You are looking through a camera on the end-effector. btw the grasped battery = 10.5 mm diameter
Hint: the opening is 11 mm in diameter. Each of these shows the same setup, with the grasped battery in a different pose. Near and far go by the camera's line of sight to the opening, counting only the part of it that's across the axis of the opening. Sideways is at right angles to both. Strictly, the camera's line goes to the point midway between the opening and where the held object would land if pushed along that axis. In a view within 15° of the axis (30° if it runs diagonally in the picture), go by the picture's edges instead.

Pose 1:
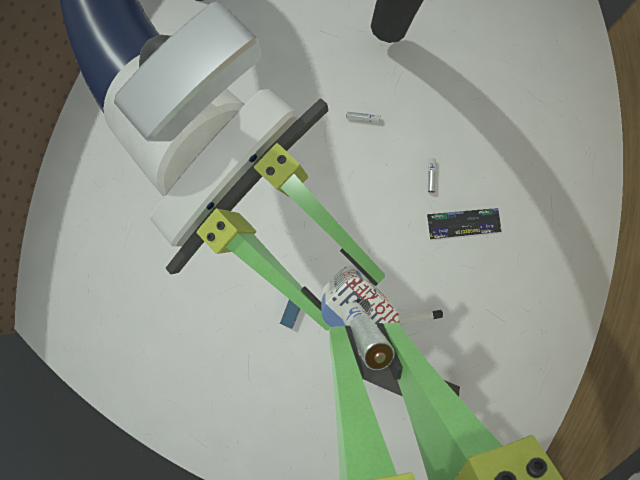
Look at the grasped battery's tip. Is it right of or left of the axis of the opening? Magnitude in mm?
Left, 4 mm
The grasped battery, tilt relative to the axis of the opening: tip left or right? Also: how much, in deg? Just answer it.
Left, 6 deg
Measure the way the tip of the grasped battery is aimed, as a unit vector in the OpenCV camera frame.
[-0.11, -0.13, 0.99]
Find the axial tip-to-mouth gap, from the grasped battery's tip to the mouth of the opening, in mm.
4 mm

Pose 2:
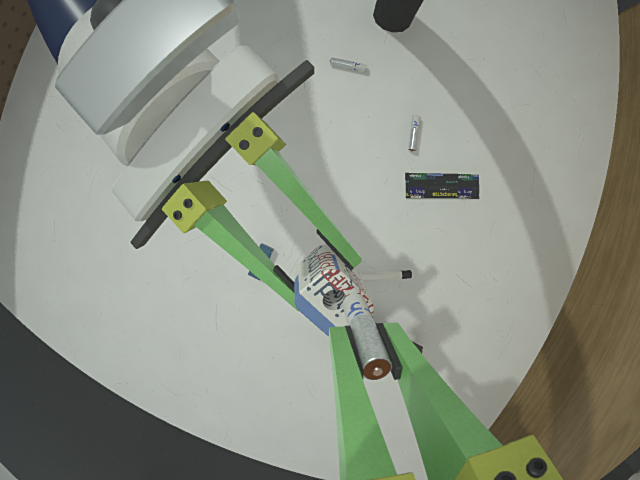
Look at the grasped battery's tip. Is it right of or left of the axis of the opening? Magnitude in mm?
Right, 8 mm
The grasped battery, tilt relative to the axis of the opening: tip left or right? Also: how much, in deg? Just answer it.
0 deg
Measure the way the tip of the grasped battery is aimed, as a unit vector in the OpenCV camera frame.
[-0.09, -0.35, 0.93]
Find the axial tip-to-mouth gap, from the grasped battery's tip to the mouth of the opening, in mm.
3 mm

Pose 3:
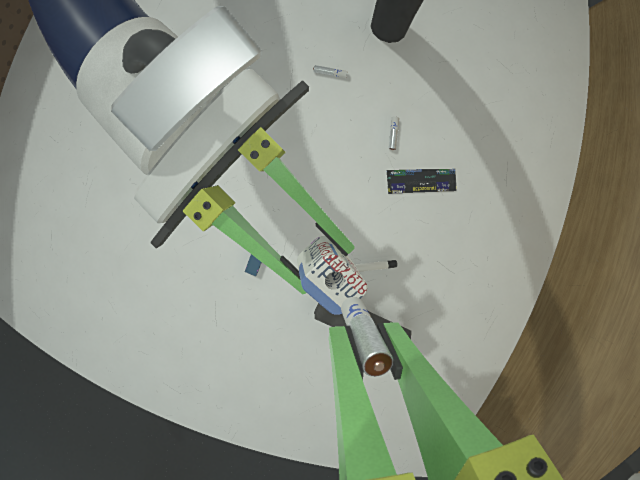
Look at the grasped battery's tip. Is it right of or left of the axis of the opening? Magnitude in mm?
Right, 3 mm
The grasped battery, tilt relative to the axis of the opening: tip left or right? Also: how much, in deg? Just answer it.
0 deg
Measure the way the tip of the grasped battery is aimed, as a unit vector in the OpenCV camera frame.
[-0.11, -0.26, 0.96]
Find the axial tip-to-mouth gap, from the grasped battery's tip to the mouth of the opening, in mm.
32 mm

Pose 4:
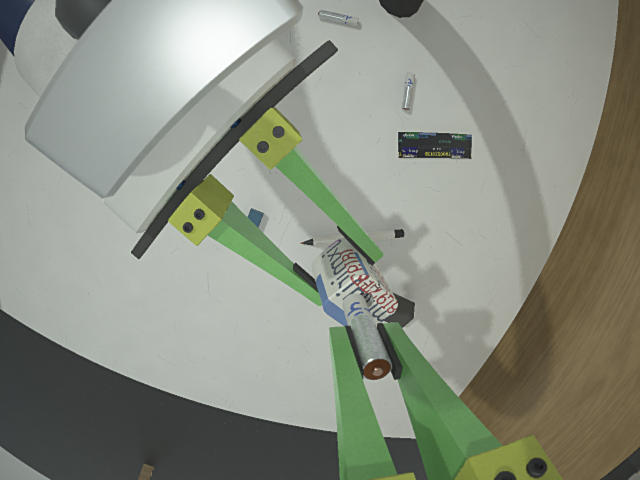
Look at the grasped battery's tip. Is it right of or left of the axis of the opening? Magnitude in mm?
Left, 4 mm
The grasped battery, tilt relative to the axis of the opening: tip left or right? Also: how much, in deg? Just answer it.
Right, 1 deg
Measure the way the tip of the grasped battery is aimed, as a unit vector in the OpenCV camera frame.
[-0.09, -0.35, 0.93]
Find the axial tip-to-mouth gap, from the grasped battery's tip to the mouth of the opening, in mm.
1 mm

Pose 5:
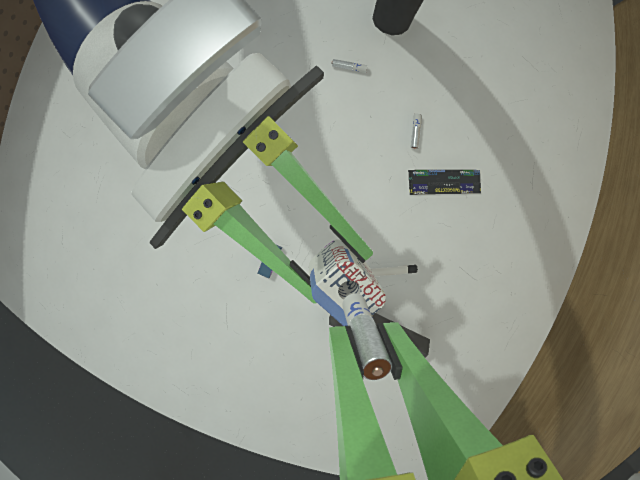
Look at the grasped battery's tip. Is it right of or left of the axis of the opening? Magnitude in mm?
0 mm
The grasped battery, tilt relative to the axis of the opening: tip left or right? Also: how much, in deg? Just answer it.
0 deg
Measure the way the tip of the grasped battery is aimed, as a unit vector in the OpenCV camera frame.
[-0.09, -0.35, 0.93]
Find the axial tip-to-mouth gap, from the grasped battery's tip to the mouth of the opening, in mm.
12 mm

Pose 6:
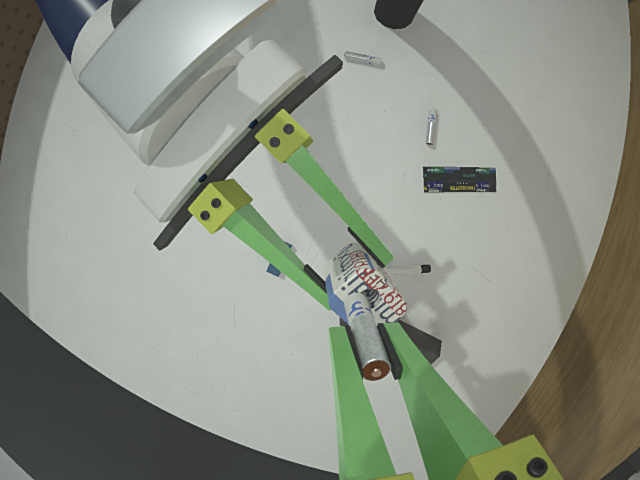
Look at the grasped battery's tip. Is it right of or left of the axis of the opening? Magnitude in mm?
Left, 6 mm
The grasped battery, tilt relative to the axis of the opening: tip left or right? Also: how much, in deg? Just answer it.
0 deg
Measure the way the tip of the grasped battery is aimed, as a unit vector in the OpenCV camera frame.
[-0.06, -0.37, 0.93]
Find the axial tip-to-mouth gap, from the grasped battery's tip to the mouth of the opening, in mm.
0 mm

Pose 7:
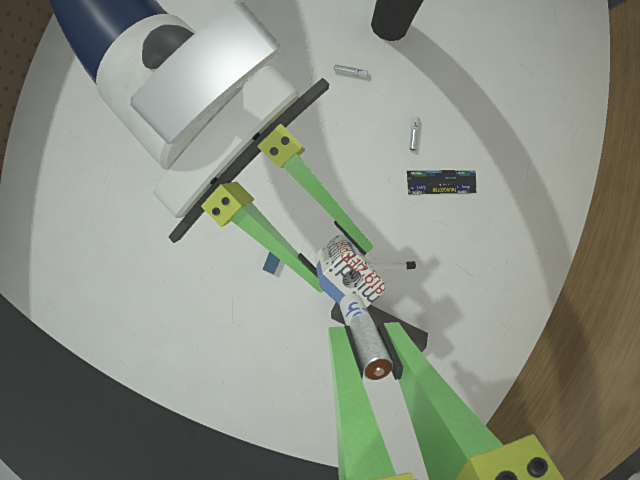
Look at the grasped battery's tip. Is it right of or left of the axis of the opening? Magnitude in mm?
Left, 5 mm
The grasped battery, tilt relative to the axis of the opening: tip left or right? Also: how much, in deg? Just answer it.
Left, 2 deg
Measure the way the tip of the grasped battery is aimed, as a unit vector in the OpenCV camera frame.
[-0.13, -0.35, 0.93]
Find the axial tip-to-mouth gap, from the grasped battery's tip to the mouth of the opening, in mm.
30 mm

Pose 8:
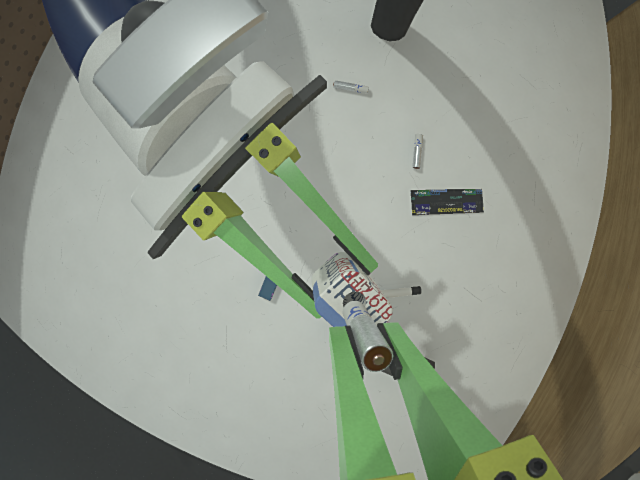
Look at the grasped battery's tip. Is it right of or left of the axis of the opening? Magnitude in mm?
Left, 2 mm
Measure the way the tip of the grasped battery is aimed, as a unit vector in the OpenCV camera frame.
[-0.08, -0.16, 0.98]
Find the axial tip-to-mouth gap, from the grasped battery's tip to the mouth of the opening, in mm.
3 mm
